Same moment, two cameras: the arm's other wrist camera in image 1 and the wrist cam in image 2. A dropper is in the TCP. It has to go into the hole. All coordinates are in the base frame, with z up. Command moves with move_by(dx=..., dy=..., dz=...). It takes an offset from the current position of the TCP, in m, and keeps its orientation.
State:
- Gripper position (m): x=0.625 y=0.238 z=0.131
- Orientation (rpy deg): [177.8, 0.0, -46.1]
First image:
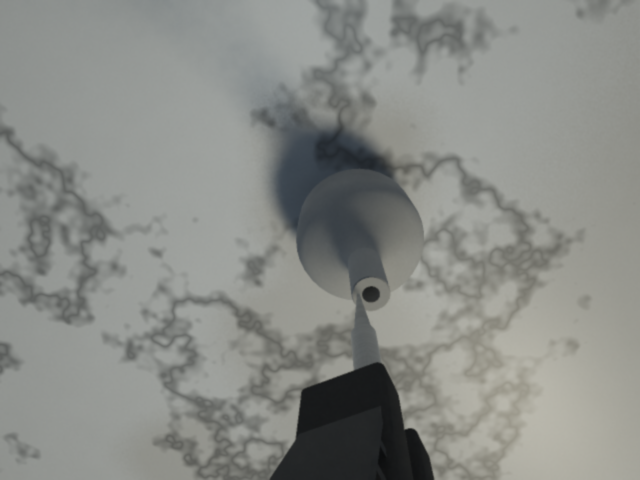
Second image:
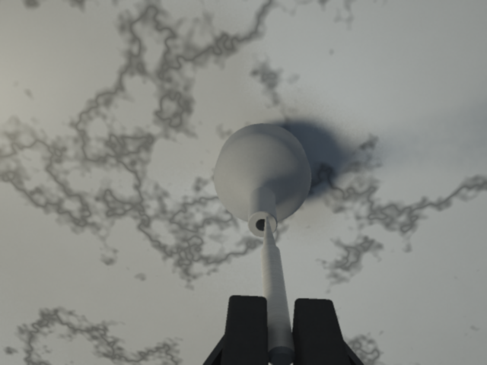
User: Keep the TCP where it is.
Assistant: move_by(dx=0.000, dy=0.000, dz=0.000)
